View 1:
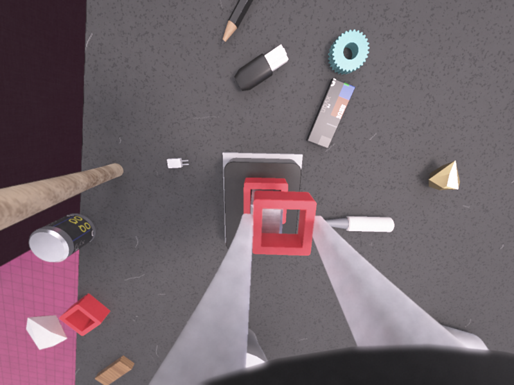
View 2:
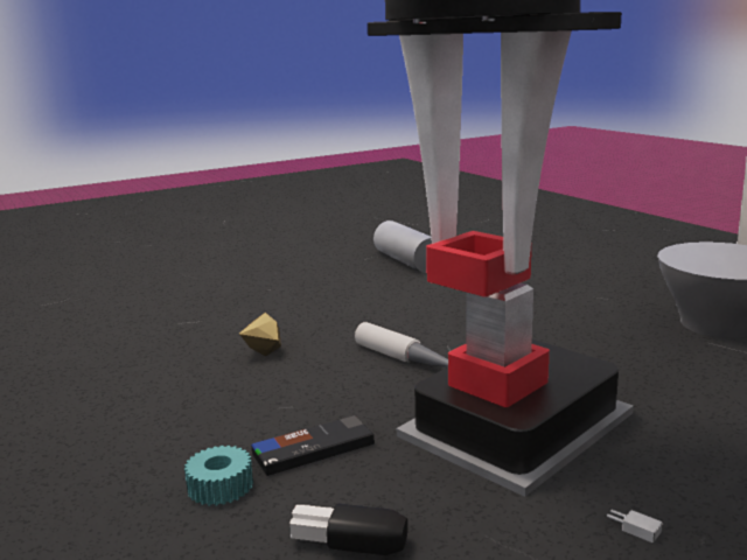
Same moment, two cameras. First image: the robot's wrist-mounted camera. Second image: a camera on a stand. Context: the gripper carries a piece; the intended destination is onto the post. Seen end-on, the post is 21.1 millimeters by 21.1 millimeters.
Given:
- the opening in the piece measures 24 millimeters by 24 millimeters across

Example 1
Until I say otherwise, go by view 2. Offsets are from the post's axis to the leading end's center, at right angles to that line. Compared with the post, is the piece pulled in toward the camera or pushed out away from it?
Pushed out
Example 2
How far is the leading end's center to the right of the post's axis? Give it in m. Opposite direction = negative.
-0.0095
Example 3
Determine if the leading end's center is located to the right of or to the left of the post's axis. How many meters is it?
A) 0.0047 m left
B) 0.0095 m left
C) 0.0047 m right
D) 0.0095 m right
B
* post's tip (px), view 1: (266, 221)
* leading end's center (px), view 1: (280, 216)
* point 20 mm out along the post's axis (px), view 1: (267, 237)
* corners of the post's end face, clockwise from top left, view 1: (253, 208), (280, 209), (279, 233), (253, 232)
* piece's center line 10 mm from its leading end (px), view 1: (281, 223)
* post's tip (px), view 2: (500, 285)
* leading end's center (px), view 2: (478, 279)
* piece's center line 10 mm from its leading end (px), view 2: (478, 258)
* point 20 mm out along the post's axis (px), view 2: (500, 242)
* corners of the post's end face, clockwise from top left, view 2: (472, 286), (495, 277), (527, 284), (504, 294)
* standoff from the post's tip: 0.0021 m
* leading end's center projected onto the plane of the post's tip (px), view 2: (478, 284)
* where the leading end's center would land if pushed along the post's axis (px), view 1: (279, 215)
